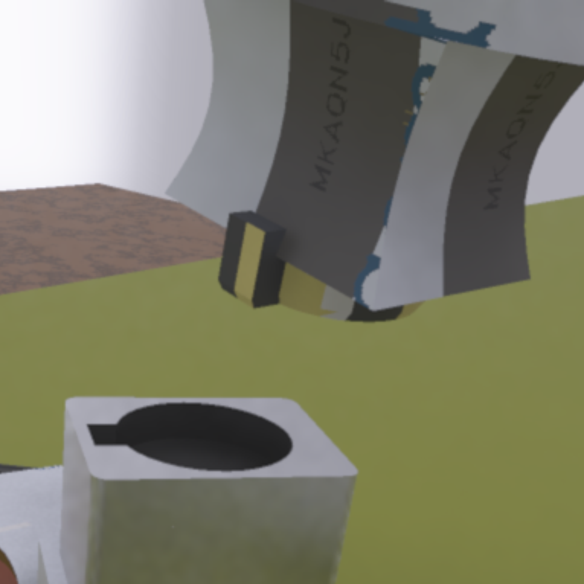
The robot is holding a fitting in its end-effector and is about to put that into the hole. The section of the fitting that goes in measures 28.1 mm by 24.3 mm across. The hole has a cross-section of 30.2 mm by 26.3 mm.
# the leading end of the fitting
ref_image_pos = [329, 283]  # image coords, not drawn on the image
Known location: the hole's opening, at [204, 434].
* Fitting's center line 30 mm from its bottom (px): [393, 18]
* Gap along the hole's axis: 0.0256 m
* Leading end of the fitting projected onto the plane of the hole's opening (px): [298, 467]
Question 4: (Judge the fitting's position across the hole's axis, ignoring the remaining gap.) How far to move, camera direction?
7.9 mm away from the camera.
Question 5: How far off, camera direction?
7.9 mm too close to the camera.
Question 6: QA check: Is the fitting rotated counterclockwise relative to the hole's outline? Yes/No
Yes
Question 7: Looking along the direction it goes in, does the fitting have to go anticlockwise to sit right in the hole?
No
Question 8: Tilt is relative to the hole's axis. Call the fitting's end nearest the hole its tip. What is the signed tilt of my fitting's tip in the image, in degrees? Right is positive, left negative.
-4°
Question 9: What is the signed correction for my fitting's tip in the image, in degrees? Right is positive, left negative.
4°
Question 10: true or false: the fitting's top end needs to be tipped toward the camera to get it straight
false
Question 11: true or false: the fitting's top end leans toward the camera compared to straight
true
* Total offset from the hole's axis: 0.0161 m
